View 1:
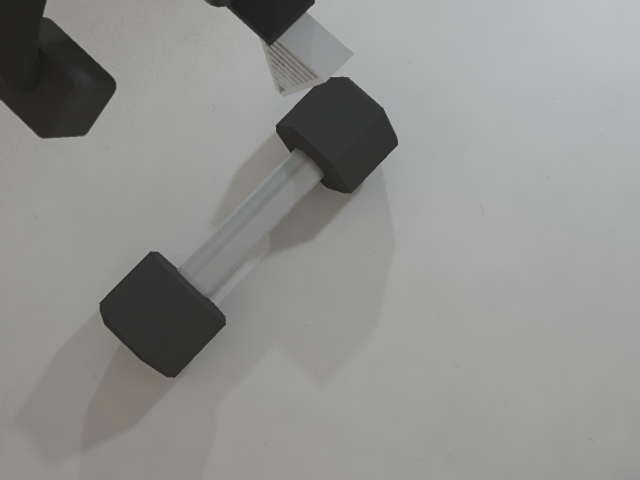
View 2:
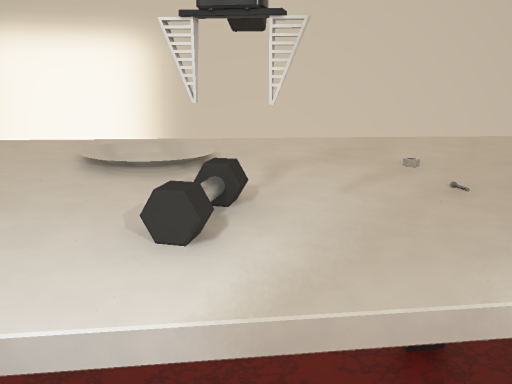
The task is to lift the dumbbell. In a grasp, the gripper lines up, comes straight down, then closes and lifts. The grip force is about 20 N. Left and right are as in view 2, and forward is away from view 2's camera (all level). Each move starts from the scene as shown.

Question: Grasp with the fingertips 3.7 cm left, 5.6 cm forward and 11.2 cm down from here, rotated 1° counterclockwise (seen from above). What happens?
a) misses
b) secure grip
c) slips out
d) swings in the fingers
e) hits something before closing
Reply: b

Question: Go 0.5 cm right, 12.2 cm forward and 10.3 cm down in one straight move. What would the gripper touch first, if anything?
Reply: The dumbbell

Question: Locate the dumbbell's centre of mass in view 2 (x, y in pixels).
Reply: (202, 195)

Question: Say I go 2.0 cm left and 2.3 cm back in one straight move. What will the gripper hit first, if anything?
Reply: Nothing

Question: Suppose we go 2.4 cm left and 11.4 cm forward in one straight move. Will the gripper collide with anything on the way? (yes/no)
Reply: no

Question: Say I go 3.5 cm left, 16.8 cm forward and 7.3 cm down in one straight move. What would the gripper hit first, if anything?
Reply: Nothing
